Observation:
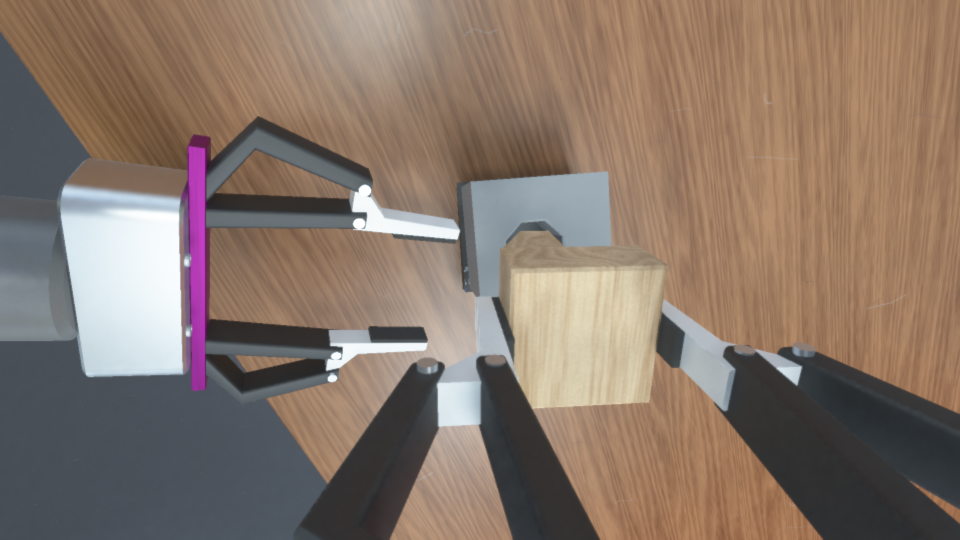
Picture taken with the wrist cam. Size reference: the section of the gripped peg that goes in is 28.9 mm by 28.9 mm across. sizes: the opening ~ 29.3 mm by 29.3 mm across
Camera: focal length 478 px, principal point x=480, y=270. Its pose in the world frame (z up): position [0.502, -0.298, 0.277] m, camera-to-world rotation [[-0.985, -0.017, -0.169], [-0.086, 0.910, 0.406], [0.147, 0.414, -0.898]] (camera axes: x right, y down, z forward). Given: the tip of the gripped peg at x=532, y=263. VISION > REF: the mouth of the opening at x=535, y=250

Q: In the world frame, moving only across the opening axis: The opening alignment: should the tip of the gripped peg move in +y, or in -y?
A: -y

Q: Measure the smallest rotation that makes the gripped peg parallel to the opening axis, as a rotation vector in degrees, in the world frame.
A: [11, -1, -1]

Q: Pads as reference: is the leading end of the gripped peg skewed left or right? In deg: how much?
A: 0°

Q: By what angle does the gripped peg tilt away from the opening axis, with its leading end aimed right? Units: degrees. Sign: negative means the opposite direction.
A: 1

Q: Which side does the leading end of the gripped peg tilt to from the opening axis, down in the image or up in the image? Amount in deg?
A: 11° up

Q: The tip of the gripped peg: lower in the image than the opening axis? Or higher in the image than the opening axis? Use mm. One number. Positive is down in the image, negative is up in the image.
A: 2.5

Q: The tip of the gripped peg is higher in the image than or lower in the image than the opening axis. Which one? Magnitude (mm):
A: 2.5 mm lower

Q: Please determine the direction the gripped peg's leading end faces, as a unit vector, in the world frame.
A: [-0.05, 0.10, -0.99]

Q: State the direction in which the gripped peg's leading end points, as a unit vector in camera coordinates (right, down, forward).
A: [-0.10, -0.32, 0.94]

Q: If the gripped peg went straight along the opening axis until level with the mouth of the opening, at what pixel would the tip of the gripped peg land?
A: x=515, y=255
